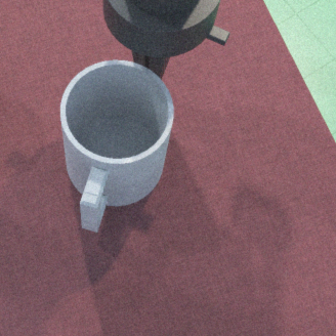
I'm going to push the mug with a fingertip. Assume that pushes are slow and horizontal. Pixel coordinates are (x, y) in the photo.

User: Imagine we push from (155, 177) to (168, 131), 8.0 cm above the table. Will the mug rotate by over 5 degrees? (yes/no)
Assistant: yes
